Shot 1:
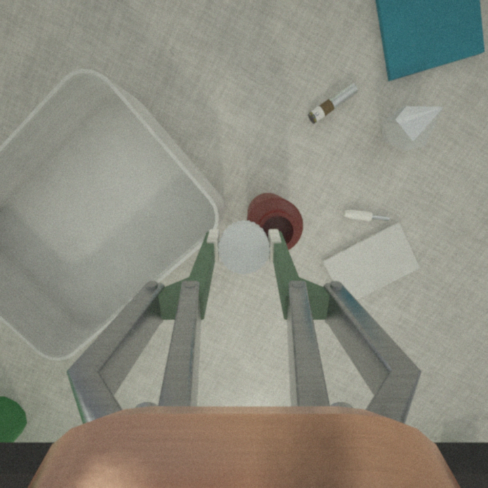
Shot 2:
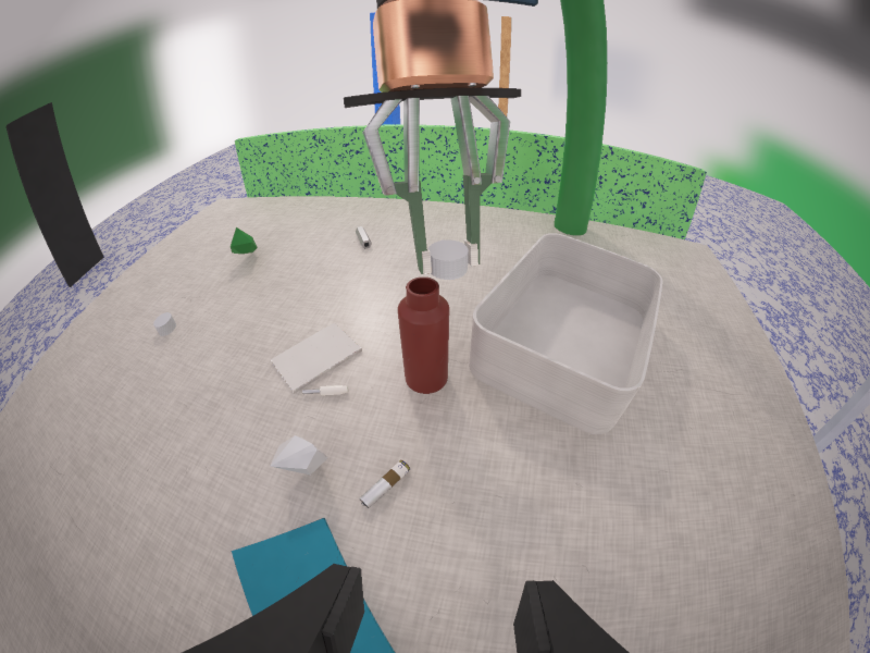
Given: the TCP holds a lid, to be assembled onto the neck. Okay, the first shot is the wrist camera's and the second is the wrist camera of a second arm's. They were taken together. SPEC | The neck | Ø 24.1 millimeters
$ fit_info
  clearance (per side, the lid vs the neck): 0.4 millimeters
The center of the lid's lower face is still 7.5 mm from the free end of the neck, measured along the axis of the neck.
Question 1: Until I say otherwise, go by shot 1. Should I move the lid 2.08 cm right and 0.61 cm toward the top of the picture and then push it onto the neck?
Yes. It's already straight, so go ahead.
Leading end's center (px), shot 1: x=244, y=243
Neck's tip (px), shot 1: x=277, y=231
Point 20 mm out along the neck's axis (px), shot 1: x=280, y=237
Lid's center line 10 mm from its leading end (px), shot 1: x=244, y=247
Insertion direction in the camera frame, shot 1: [0.02, -0.21, 0.98]
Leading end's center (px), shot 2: x=448, y=268
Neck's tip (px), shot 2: x=422, y=285
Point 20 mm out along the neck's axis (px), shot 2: x=421, y=262
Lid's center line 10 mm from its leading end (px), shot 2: x=448, y=256
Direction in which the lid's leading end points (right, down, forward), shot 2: [0.02, 0.74, 0.67]
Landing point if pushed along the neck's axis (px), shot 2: x=448, y=276
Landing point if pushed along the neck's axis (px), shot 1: x=244, y=241

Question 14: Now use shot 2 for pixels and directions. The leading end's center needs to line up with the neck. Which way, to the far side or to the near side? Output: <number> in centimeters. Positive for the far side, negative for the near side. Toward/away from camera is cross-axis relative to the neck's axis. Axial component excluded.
-1.10

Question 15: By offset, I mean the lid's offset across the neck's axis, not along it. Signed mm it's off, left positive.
-18.7 mm

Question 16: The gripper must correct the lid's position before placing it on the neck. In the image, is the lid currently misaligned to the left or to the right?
To the right
